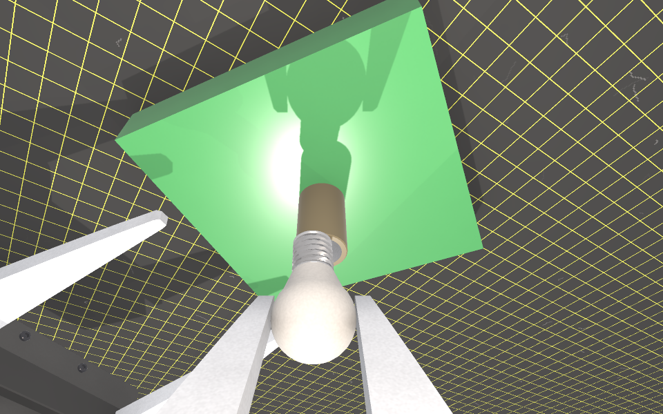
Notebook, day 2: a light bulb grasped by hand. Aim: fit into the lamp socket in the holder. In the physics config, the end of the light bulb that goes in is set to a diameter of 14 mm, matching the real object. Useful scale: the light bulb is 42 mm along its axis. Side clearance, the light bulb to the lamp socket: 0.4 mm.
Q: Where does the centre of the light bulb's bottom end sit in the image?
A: (312, 242)
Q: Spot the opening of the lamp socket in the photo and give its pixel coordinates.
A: (321, 252)
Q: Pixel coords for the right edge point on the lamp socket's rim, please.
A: (341, 252)
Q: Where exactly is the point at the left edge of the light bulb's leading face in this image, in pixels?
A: (293, 242)
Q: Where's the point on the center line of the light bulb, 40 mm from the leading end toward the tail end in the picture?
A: (314, 351)
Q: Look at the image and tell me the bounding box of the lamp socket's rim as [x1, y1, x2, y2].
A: [301, 238, 341, 265]
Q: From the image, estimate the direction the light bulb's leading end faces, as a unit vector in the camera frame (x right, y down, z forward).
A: [-0.04, -0.70, 0.71]
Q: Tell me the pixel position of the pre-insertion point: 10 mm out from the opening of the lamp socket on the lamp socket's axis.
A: (321, 274)
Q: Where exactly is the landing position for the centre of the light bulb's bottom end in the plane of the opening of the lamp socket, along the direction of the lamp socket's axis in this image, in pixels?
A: (312, 239)
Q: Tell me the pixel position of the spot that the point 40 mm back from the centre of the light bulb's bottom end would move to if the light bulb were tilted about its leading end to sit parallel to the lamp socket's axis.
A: (309, 348)
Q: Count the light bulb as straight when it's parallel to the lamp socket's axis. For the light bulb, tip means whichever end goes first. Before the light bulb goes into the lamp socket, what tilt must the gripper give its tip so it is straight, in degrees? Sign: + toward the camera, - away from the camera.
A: -2.2°
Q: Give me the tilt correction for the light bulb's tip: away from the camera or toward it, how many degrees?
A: Away from the camera, 2.2°
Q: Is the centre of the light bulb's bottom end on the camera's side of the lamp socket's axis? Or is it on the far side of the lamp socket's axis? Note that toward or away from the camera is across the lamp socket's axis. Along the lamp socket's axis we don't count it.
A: camera's side
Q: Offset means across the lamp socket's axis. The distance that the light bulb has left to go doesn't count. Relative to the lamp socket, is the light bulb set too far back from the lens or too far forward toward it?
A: Too far forward toward the lens, 6.7 mm.
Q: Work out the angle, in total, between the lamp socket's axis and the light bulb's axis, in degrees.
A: 2.9 degrees
